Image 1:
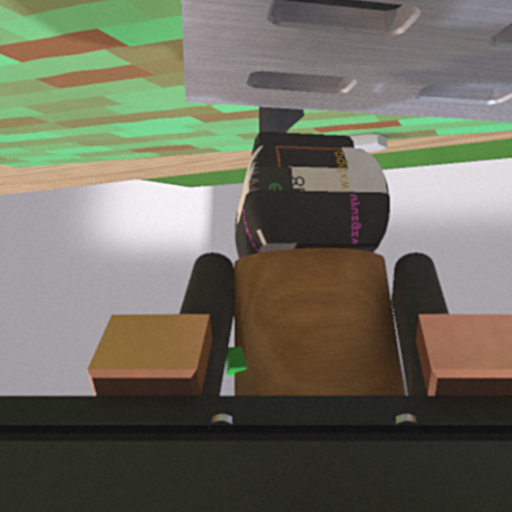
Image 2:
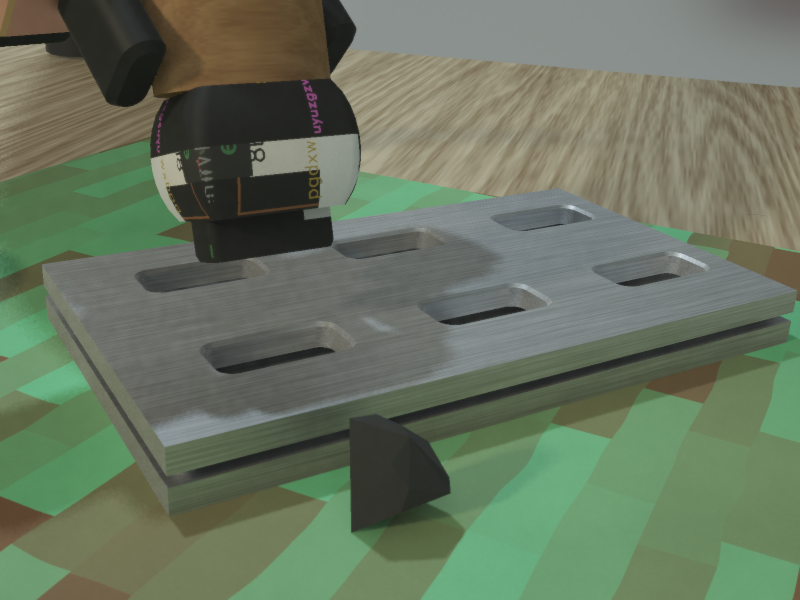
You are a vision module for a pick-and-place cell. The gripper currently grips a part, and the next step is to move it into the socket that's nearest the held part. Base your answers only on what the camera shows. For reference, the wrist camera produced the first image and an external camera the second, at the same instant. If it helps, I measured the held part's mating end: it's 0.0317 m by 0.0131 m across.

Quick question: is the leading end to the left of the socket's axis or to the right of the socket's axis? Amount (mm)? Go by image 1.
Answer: right, 0.4 mm
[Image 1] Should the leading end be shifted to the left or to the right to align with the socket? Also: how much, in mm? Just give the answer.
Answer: left, 0.4 mm
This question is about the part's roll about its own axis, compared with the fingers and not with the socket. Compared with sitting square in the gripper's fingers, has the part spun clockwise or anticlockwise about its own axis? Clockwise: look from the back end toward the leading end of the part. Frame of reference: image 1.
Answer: clockwise
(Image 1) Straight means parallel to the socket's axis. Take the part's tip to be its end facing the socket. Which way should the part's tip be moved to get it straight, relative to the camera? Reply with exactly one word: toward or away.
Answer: toward
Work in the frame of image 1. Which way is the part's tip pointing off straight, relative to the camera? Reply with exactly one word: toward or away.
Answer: away
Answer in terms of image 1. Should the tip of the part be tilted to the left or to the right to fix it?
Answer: The tip should be tilted to the right.
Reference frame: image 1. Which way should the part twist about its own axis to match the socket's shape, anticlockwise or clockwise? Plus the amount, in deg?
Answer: anticlockwise, 0.5°
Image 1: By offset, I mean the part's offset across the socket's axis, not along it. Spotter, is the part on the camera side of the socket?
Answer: Yes
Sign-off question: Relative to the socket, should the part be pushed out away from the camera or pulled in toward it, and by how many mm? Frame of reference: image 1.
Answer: Out away from the camera, 5.3 mm
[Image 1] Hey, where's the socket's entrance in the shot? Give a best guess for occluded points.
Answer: (301, 83)
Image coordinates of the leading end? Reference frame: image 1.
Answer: (302, 143)
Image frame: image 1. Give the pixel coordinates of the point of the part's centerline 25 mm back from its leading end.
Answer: (308, 216)
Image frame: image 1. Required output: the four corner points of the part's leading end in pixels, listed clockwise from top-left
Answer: (258, 131), (352, 135), (342, 154), (253, 150)
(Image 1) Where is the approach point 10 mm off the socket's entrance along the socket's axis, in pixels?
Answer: (301, 111)
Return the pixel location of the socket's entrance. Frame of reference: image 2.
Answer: (278, 345)
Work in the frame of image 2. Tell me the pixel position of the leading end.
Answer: (266, 253)
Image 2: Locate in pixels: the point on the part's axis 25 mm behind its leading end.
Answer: (253, 148)
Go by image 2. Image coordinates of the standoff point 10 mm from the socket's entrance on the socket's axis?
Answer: (278, 308)
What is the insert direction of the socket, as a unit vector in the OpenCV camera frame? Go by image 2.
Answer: [-0.04, 0.92, 0.39]
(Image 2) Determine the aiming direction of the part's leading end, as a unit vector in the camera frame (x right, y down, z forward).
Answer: [0.11, 0.99, 0.13]
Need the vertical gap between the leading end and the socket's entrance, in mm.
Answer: 22.2 mm
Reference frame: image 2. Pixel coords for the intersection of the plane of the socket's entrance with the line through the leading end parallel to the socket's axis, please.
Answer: (267, 337)
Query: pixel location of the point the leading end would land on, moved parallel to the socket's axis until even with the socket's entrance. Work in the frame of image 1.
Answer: (302, 77)
